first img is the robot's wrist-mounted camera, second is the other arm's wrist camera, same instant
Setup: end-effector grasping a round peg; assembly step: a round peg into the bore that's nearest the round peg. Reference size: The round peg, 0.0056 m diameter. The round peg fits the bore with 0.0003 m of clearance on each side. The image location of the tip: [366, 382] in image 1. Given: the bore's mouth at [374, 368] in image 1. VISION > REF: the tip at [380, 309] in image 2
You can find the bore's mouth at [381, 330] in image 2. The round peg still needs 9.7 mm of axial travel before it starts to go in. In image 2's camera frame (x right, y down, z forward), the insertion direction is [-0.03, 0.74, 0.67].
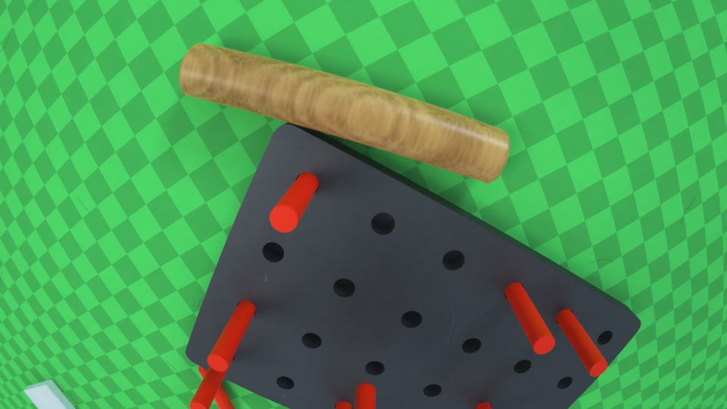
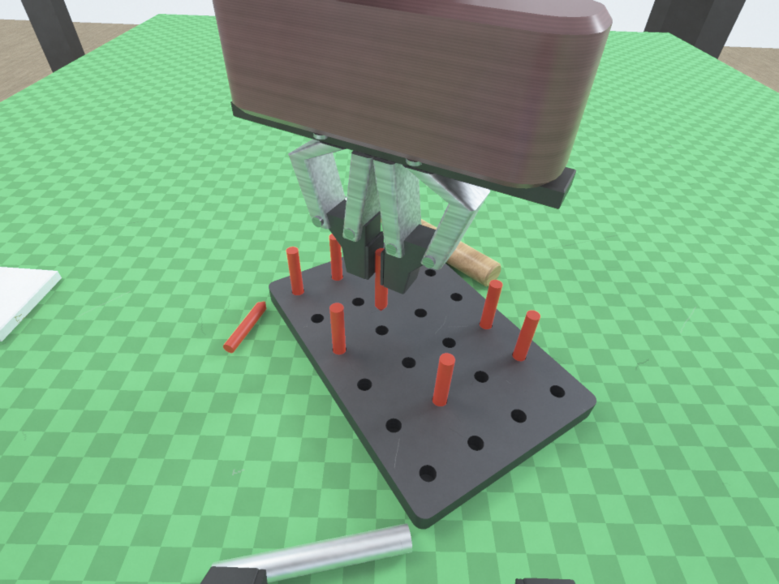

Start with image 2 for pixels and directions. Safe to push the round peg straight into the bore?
No. Shift the round peg 1 mm to the right and 4 mm toward the viewer. Then push it straight in.

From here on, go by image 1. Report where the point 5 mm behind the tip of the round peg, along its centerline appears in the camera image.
[365, 394]

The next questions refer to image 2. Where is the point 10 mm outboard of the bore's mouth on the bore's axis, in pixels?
[382, 315]

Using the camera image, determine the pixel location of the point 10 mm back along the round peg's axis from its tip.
[381, 293]

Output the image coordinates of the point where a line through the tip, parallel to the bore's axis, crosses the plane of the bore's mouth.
[380, 324]

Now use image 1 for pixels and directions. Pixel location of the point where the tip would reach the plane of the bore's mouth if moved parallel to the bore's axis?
[367, 361]

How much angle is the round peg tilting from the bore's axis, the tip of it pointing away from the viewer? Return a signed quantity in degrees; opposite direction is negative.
0
